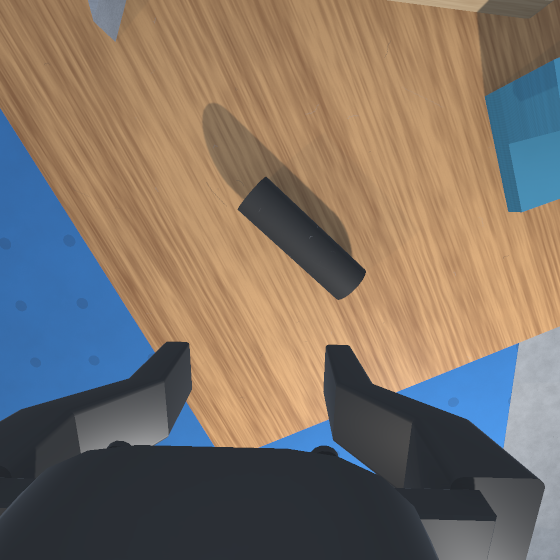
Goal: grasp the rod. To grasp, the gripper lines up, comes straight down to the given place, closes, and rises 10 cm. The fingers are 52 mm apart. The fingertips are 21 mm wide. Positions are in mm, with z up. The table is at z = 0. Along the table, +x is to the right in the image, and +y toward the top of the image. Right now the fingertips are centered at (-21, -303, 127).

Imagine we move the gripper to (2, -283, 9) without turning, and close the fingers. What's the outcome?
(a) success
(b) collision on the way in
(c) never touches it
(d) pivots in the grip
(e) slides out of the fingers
b

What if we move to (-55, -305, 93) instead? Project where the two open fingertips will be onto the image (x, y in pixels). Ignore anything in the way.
(143, 334) and (247, 336)

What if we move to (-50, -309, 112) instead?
(137, 362) and (254, 364)

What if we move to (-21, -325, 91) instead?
(214, 369) and (314, 371)

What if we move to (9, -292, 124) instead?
(268, 338) and (402, 340)

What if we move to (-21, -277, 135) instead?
(178, 310) and (329, 313)

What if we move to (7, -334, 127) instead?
(264, 435) and (391, 437)

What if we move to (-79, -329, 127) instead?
(56, 421) and (181, 424)

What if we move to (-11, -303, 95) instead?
(229, 334) and (336, 336)
